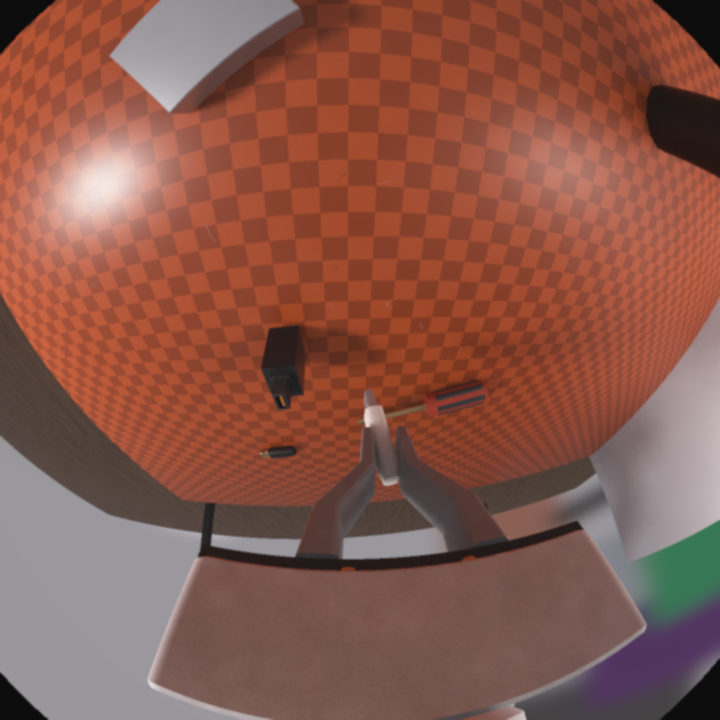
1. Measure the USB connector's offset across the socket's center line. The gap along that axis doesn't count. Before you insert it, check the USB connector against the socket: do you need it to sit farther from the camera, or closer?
Farther
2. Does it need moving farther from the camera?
Yes.
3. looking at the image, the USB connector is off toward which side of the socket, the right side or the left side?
the right side
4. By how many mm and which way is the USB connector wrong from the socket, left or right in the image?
51.5 mm right
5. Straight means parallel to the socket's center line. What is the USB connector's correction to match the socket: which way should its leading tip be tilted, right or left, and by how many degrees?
Right, 6 degrees
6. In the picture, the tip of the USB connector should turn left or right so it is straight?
right
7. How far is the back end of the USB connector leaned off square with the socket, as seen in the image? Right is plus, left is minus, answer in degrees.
6°
